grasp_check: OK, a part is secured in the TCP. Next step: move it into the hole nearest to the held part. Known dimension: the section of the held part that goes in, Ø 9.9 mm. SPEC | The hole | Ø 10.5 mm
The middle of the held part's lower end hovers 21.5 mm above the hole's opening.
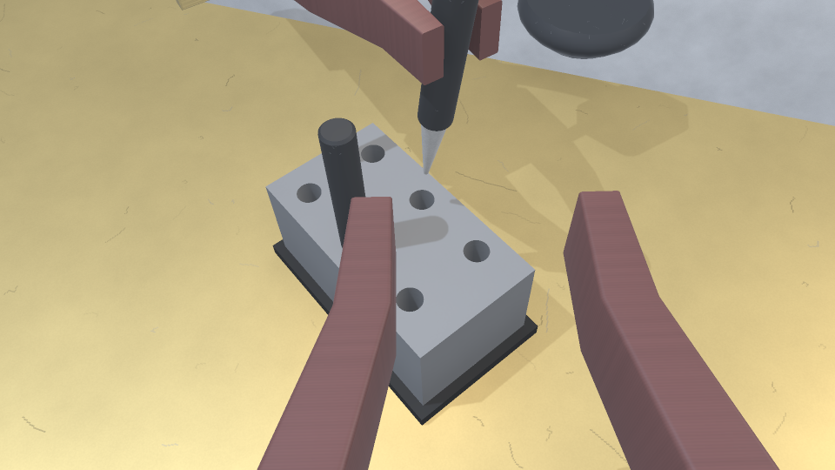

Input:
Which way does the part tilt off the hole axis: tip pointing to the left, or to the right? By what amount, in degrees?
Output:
left, 6°

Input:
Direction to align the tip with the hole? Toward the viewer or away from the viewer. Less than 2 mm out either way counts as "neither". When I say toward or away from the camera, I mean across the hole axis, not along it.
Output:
away

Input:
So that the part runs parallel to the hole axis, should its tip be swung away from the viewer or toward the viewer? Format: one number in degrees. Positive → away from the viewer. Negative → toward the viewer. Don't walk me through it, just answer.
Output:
-10

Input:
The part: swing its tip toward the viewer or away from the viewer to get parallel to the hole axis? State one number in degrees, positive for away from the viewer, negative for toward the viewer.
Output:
-10

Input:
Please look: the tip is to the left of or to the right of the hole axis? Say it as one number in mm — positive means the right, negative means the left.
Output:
2.0

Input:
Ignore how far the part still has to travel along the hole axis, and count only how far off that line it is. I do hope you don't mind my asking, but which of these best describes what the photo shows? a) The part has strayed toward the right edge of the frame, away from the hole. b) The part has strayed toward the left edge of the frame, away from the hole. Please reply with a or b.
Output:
a

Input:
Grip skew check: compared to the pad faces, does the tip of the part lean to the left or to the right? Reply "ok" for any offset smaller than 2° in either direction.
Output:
ok

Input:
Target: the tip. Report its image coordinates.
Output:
(425,172)

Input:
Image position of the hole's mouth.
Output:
(421,199)

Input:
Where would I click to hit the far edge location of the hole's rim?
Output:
(421,189)

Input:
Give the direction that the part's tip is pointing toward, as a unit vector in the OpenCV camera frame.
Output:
[-0.08, 0.43, 0.90]

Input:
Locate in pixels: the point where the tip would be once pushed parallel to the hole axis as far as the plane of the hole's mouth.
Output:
(426,206)

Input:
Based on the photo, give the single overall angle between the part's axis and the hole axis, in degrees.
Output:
11°
